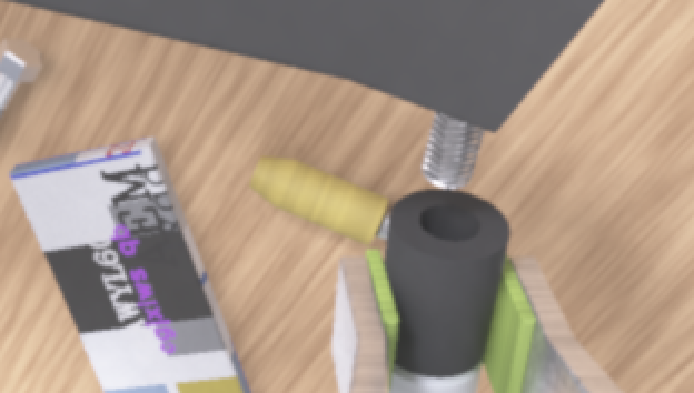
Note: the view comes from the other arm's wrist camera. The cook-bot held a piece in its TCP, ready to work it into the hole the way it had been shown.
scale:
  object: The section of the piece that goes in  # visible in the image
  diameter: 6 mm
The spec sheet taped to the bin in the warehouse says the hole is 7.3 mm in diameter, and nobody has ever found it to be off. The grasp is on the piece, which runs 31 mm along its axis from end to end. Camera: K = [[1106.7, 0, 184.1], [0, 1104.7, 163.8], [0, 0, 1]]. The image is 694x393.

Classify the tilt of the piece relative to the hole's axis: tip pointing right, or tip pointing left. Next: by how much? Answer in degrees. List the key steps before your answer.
Tip at (445, 173)
10 mm back along its center line: (464, 103)
If it were straight, that would be at (457, 100)
The difference has a component of 7.2 px right
At about 9.21 px/mm, that's 7.2 / 9.21 = 0.8 mm
Its tail end leans asin(0.8 / 10) = 5° that way, so its tip points left
So: 5° left
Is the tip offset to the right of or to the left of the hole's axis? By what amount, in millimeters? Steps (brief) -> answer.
Tip at (445, 173), hole at (449, 222)
Gap along the axis ≈ 7.1 mm
Pushed straight in, it lands at (438, 222)
Its miss has a component of 11.5 px left
Scale that way ≈ 8.53 px/mm
Offset = 11.5 / 8.53 = 1.3 mm
So: 1.3 mm left
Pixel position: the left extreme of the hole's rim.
(419, 217)
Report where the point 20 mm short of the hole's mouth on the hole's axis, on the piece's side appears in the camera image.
(474, 78)
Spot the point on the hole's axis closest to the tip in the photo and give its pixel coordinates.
(457, 174)
